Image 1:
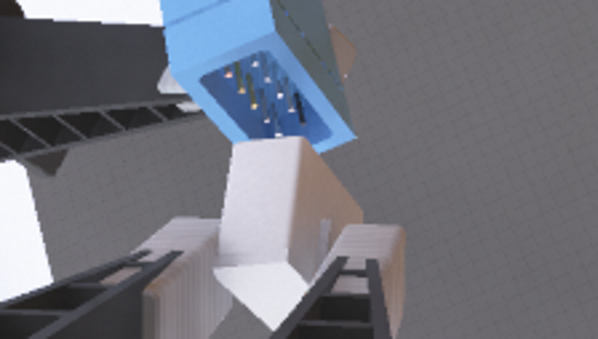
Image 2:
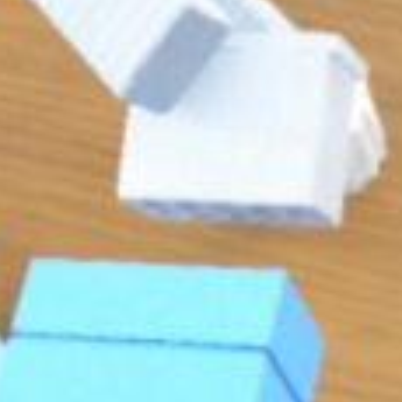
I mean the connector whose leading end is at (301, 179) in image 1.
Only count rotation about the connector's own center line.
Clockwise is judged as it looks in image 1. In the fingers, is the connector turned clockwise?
No
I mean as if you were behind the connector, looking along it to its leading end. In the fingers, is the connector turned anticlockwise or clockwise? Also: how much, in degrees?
Anticlockwise, 16 degrees
